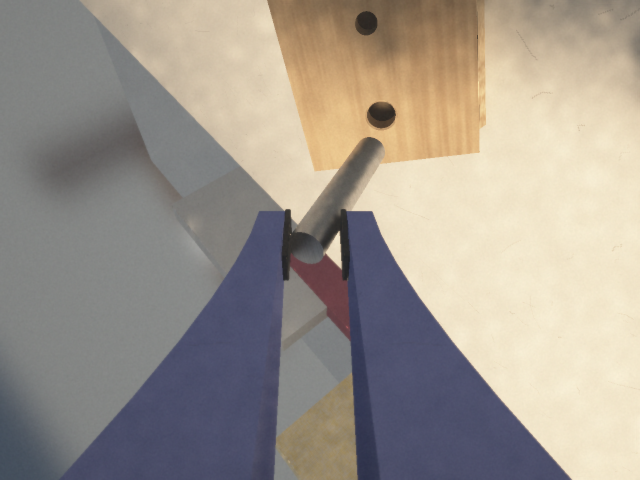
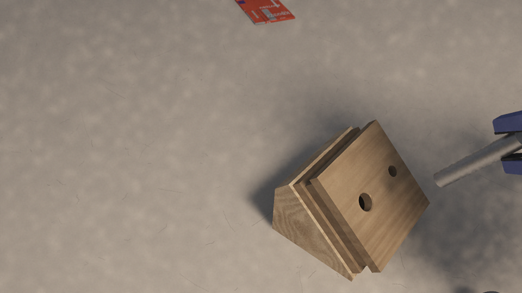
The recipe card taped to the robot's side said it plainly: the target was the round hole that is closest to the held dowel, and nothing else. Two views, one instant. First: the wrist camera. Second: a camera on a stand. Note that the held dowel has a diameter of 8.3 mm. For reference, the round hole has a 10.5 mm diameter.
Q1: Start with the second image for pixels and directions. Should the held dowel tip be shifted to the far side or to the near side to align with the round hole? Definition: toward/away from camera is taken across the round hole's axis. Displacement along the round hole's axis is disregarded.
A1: near side
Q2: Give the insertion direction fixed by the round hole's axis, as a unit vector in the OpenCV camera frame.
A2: [-0.54, 0.25, 0.81]
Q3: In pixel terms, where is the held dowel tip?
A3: (439, 180)
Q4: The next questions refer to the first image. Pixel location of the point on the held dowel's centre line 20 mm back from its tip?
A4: (346, 186)
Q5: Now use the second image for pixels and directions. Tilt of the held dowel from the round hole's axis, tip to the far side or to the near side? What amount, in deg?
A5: 2° to the far side
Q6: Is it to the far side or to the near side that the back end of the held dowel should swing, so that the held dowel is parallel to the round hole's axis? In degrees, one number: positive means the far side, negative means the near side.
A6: 2
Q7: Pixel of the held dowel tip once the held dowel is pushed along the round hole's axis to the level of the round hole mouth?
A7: (375, 194)
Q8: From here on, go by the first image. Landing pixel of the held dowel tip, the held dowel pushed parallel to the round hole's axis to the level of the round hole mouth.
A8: (381, 90)
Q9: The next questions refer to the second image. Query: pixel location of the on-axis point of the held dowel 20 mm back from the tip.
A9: (472, 163)
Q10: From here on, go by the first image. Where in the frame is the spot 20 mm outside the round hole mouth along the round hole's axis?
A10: (376, 142)
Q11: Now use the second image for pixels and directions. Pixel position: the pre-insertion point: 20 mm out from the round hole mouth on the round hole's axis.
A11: (393, 195)
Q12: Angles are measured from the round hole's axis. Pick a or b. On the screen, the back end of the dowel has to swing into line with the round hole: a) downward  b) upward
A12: a
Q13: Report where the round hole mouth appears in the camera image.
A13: (366, 201)
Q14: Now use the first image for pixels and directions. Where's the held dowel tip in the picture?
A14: (370, 150)
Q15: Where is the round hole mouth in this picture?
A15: (381, 115)
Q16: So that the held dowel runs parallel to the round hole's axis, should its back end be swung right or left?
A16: right
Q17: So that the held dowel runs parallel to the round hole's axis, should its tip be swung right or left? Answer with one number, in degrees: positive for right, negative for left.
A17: -12
